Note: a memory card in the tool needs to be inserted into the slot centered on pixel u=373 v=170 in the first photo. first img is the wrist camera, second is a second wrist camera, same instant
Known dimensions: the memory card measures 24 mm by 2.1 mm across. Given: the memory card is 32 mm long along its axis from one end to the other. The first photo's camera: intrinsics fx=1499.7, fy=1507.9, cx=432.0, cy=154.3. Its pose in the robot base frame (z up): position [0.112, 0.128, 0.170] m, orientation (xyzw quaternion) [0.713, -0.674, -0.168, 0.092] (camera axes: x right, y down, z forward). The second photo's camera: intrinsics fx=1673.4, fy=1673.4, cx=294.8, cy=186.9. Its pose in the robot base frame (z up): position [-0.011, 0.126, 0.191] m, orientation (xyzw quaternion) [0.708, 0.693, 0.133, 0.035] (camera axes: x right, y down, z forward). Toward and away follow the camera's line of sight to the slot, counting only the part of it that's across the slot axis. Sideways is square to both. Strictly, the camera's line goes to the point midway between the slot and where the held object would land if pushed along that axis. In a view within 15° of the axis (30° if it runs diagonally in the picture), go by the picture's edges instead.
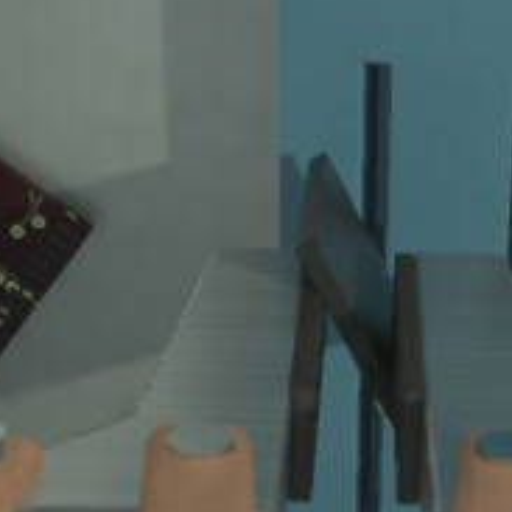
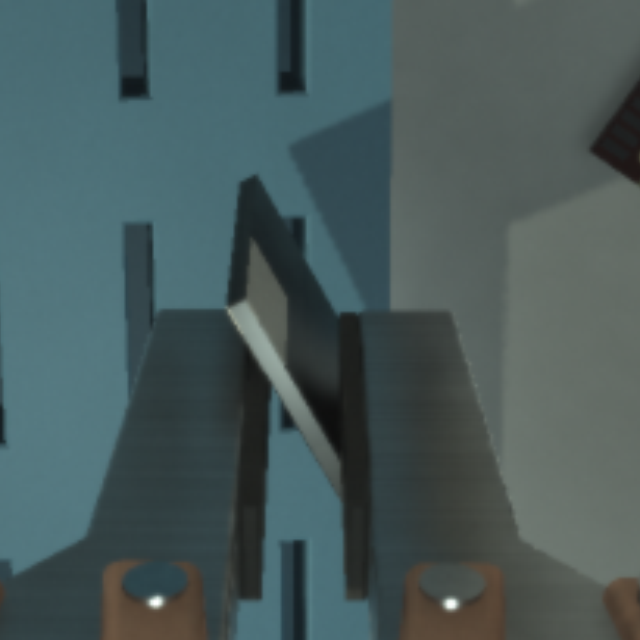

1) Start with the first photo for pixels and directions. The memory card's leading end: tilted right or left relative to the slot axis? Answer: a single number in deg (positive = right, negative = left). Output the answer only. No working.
-5.8
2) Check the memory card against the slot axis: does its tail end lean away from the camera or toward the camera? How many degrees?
Toward, 9.4°
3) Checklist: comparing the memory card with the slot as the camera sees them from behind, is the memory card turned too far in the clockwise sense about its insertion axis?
No
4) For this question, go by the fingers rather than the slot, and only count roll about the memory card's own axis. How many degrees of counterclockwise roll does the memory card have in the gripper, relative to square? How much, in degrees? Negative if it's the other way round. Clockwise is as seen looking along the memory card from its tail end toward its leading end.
27.9
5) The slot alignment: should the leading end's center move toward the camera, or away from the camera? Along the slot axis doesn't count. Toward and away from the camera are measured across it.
Toward
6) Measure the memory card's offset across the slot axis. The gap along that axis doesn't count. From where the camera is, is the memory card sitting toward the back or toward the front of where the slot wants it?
back
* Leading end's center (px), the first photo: (365, 248)
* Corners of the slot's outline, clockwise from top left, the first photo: (362, 64), (388, 66), (383, 270), (359, 268)
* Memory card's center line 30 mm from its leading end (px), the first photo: (364, 347)
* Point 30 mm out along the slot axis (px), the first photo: (325, 286)
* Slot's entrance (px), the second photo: (294, 324)
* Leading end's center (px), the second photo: (300, 268)
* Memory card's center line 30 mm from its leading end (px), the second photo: (298, 399)
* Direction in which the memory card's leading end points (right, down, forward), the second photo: [0.01, -0.35, 0.94]
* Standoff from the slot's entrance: 4 mm
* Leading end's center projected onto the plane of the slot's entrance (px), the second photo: (294, 258)
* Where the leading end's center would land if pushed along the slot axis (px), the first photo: (371, 232)
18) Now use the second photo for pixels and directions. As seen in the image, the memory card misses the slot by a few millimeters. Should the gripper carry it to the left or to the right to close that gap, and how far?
To the left, 3 mm
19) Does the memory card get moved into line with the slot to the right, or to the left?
left
